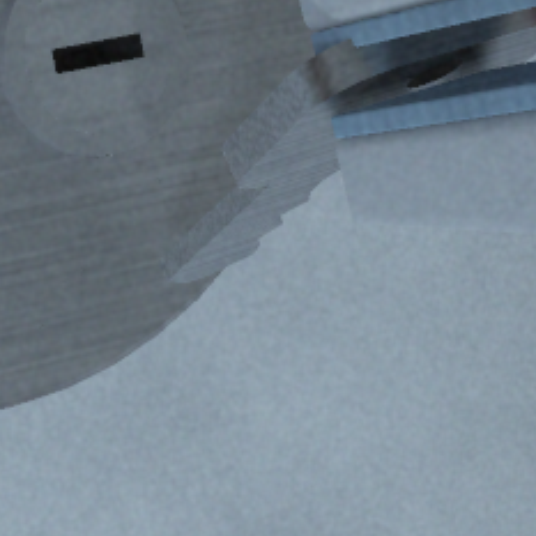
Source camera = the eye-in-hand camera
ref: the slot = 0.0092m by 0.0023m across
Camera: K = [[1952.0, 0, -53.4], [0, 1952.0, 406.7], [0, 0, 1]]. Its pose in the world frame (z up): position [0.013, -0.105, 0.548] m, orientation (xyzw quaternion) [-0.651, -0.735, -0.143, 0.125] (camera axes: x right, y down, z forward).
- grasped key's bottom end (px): (194, 268)
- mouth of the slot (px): (98, 53)
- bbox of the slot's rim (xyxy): [51, 32, 144, 74]
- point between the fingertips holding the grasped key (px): (400, 63)
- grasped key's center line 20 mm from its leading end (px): (284, 185)
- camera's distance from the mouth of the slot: 18.3 cm
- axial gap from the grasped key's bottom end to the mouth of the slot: 10 mm
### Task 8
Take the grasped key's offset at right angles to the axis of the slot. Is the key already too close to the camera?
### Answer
No
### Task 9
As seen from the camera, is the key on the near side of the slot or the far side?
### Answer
far
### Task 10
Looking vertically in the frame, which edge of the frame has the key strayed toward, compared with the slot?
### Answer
The bottom edge
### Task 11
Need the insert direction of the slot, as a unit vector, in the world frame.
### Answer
[0.00, 0.00, -1.00]
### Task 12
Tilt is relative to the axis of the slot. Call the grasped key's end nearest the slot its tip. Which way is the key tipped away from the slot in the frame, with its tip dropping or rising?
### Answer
dropping
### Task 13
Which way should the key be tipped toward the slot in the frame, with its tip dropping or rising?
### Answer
rising
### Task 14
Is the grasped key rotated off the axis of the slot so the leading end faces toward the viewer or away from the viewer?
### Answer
away
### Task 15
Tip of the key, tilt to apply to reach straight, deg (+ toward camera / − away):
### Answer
4°
